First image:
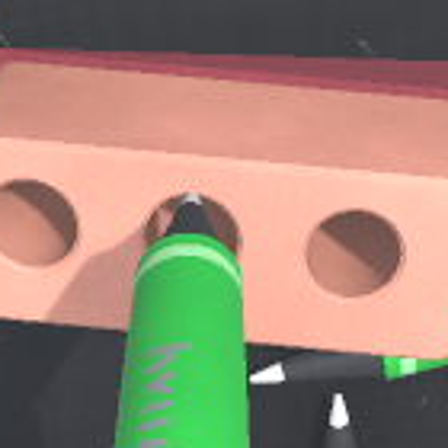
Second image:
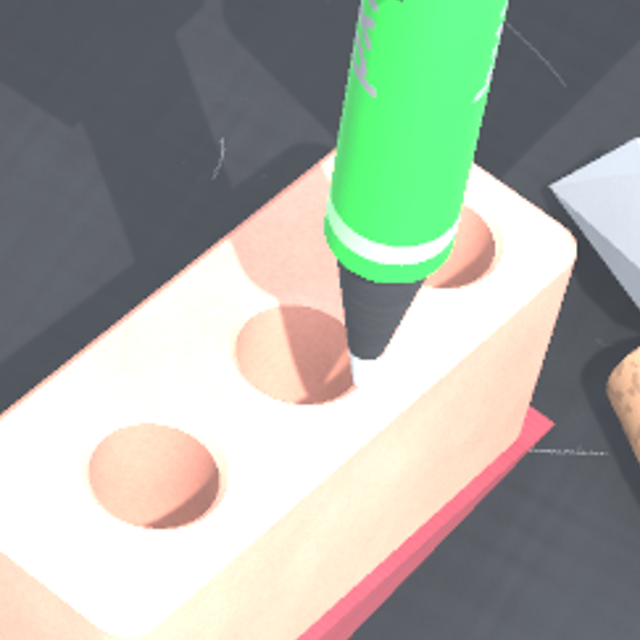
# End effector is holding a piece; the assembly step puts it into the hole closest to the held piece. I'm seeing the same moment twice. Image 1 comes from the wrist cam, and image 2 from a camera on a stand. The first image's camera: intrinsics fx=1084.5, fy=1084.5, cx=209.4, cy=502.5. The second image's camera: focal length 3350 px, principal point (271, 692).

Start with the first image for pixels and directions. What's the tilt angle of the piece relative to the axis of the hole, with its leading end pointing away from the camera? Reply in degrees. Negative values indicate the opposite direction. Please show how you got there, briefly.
If it were straight, the piece would be seen about 25° from end-on
It's seen about 24° from end-on
Its tail end leans 25 - 24 = 1° closer to the camera, so its leading end points farther from the camera
So: +1
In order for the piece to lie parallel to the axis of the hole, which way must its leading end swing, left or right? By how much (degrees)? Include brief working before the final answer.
Leading end at (191, 195)
50 mm back along its center line: (186, 328)
If it were straight, that would be at (158, 329)
The difference has a component of 26.8 px right
At about 6.41 px/mm, that's 26.8 / 6.41 = 4.2 mm
Its tail end leans asin(4.2 / 50) = 5° that way, so its leading end points left
So: Right, 5°
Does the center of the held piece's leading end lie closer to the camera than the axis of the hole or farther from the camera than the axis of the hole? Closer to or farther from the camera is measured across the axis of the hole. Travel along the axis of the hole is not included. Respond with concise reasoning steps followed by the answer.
The first image: leading end at (191, 195), hole at (190, 242)
The second image: leading end at (359, 381), hole at (300, 349)
Let g be the gap along the axis, d the offset away from the first image's camera, and s the offset to the right in the first image
s ≈ -1.9 mm
In the first image it looks -8.6 mm out along the axis: 0.45 g + 0.89 d + 0.01 s = -8.6
In the second image it looks -2.6 mm out along the axis: 0.66 g + 0.48 d - 0.58 s = -2.6
Solving: g = 2.2 mm, d = -10.8 mm
So: Closer
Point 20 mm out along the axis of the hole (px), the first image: (179, 291)
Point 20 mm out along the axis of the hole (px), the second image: (320, 257)
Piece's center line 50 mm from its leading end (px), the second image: (403, 159)
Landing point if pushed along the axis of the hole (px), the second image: (357, 391)
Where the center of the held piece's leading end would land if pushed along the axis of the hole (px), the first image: (192, 190)
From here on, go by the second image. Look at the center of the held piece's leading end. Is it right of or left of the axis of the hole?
Right
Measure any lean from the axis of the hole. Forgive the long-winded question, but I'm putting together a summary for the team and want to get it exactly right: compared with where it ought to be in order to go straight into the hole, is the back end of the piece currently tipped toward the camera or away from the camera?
Toward
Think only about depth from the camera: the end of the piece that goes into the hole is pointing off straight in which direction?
Away from the camera
